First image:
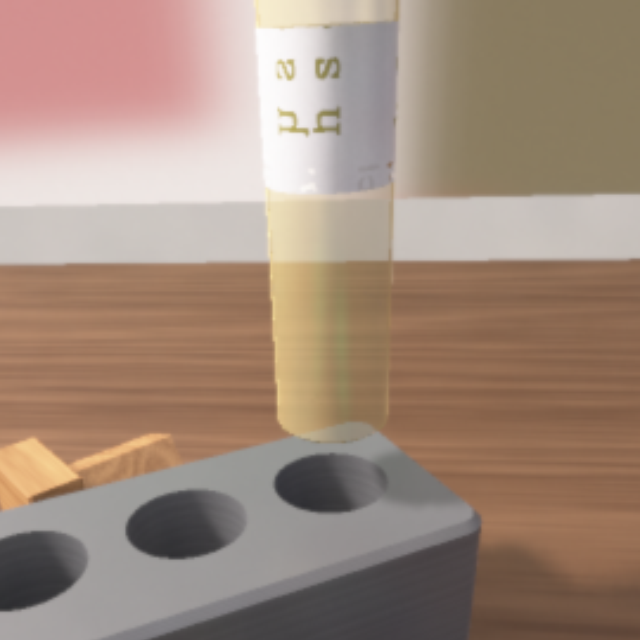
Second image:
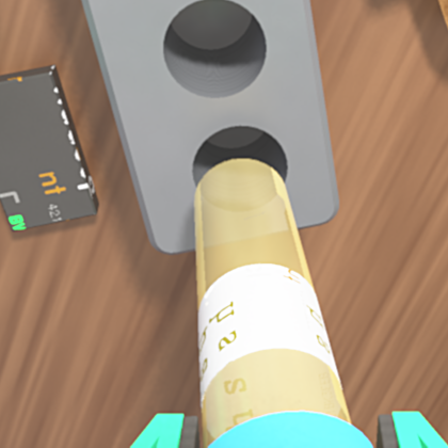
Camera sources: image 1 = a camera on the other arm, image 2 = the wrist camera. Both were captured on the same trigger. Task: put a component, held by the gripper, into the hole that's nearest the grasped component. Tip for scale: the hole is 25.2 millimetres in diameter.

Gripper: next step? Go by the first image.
It's lined up and straight, so push it straight in.
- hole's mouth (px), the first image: [330, 481]
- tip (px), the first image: [333, 420]
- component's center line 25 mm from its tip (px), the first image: [331, 303]
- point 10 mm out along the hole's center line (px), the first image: [330, 441]
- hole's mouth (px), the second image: [240, 169]
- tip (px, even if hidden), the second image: [240, 198]
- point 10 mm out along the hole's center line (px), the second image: [243, 187]
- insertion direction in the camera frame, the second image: [-0.12, -0.42, 0.90]
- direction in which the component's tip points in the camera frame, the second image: [-0.13, -0.42, 0.90]
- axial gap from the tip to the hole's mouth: 15.4 mm
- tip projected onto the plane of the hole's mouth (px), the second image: [236, 171]
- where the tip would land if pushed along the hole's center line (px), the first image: [333, 483]
